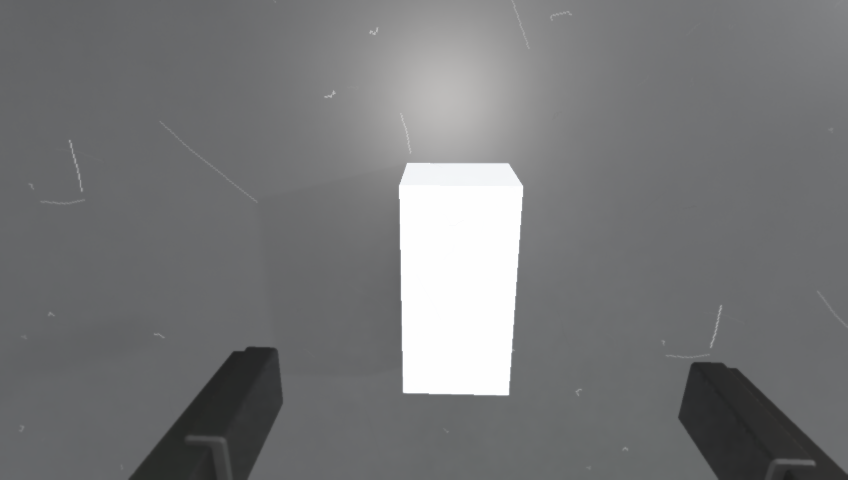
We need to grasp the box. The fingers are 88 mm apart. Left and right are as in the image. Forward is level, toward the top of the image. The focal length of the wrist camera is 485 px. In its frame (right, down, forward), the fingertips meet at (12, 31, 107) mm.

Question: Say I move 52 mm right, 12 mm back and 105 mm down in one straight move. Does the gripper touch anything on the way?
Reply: Yes

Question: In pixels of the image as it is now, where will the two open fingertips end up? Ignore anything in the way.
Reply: (479, 253) and (686, 259)
